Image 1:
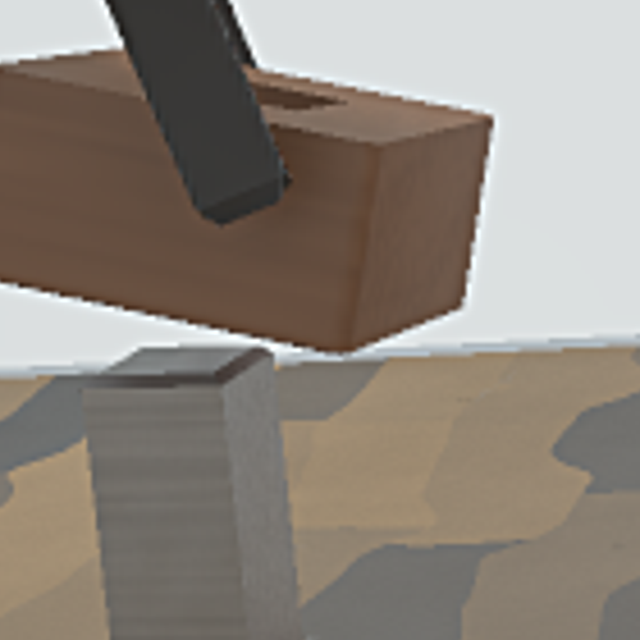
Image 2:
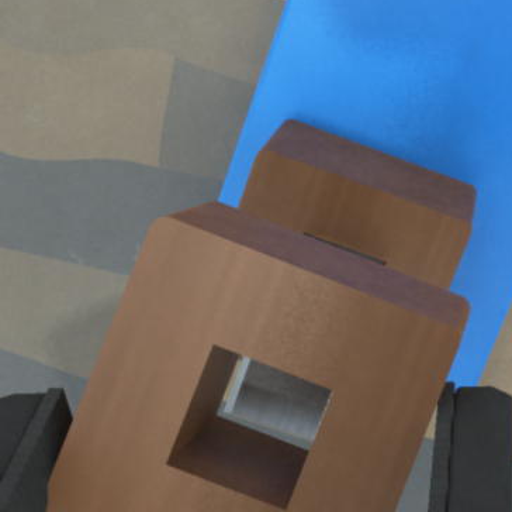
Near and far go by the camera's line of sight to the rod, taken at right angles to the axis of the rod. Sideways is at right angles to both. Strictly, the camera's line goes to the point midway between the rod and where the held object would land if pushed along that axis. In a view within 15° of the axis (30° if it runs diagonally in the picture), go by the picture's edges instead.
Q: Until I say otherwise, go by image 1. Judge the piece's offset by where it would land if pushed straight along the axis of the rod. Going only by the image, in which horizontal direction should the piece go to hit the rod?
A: Leftward
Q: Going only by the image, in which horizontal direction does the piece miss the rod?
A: Rightward
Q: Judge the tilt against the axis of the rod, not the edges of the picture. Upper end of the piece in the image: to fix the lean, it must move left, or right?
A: left
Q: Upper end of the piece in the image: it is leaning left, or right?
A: right
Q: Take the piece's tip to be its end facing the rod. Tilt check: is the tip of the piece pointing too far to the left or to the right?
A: left
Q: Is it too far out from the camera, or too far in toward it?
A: Too far in toward the camera, 1.8 mm.
